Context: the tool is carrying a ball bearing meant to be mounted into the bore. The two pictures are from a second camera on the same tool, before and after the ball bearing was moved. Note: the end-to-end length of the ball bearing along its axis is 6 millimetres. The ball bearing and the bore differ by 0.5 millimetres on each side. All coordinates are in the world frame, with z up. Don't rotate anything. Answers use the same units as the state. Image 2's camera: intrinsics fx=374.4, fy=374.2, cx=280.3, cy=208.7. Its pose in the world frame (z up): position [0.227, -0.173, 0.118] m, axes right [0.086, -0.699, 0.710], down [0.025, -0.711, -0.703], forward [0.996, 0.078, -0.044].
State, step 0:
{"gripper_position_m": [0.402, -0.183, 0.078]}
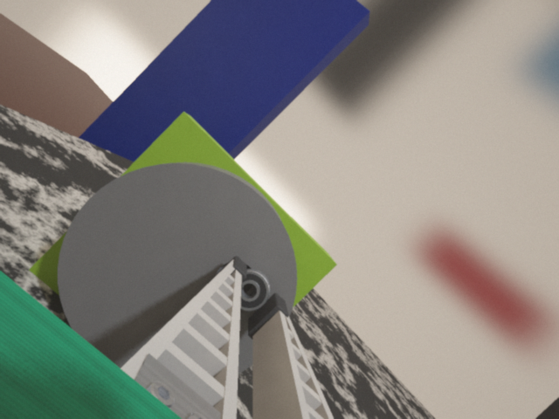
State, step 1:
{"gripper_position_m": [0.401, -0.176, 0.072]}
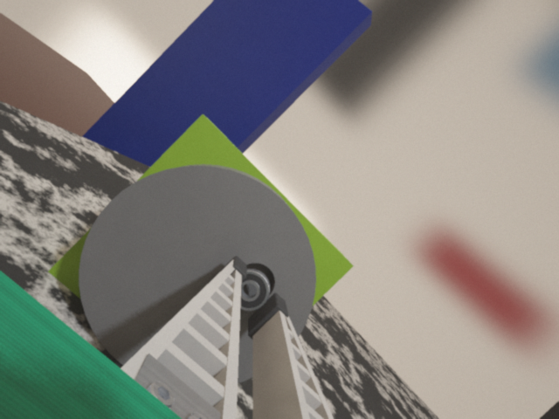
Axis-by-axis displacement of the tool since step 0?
[-0.001, 0.007, -0.006]
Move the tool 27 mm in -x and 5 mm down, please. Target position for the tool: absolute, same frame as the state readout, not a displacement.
[0.374, -0.176, 0.067]
